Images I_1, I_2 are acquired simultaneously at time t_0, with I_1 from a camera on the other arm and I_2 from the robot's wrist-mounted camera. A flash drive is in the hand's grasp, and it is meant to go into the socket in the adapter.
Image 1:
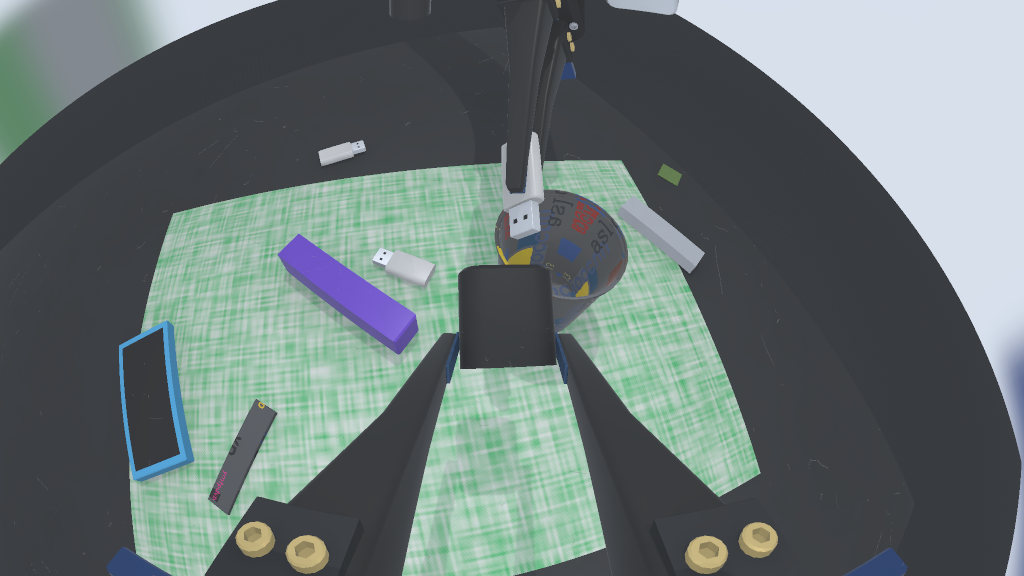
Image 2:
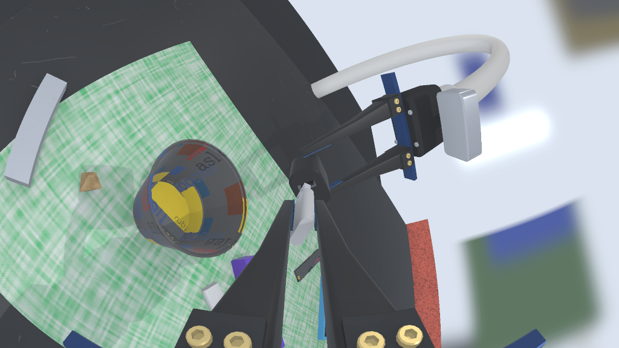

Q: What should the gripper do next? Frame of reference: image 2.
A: Turn the flash drive 40° clockwise, as seen from its back end. Shift the flash drive 2 mm to the right and 4 mm further from the camera. Then push it straight in.
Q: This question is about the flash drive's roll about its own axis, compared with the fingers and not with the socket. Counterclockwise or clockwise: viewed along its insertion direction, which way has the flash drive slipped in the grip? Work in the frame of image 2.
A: It has slipped clockwise in the grip.
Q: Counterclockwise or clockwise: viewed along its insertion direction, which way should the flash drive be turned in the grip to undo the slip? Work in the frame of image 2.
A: It should be turned counterclockwise in the grip.
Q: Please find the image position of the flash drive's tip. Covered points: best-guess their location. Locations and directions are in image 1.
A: [525, 234]
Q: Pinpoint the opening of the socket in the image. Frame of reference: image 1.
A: [515, 272]
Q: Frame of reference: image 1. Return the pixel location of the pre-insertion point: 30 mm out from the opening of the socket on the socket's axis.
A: [512, 198]
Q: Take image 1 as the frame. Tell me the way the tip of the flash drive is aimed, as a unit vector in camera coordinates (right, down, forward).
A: [0.05, 0.98, -0.21]
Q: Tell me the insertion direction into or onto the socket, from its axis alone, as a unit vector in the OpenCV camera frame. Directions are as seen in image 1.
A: [0.04, 0.98, -0.21]
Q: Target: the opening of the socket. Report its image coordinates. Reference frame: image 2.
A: [306, 185]
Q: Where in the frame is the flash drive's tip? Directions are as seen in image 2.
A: [303, 191]
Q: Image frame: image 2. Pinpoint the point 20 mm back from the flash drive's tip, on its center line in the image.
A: [302, 208]
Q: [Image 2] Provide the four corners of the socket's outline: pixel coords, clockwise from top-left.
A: [297, 186], [313, 179], [316, 185], [300, 192]
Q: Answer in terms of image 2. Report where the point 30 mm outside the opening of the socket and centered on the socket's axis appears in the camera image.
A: [306, 208]
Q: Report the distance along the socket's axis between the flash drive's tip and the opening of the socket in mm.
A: 15 mm
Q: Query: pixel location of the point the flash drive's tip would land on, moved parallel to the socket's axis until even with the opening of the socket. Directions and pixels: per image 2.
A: [303, 180]
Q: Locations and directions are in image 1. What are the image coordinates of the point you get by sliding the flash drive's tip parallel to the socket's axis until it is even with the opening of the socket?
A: [527, 272]
